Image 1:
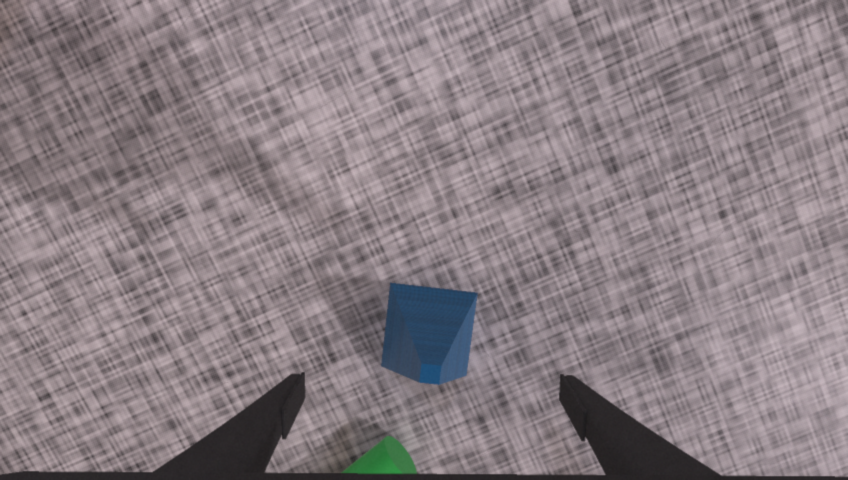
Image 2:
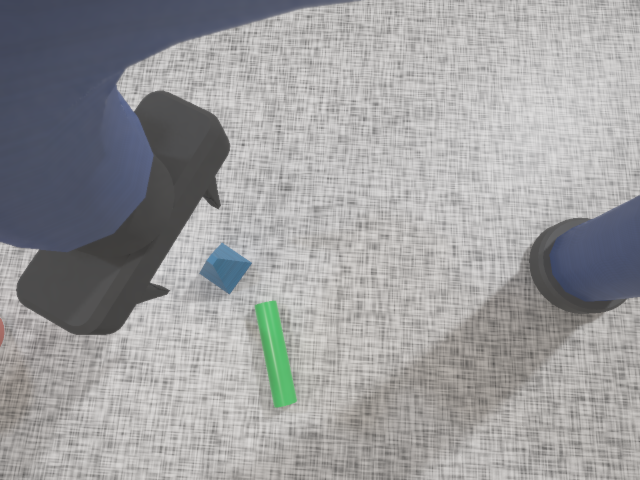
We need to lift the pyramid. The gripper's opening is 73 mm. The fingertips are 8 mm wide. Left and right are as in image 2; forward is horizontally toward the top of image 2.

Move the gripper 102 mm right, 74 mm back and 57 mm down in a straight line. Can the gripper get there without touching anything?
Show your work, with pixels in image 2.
Path of the gripper's tip: (191, 247) to (321, 341)
Height above the table: 80 mm to 23 mm
Nothing is in the way.
Answer: Yes.
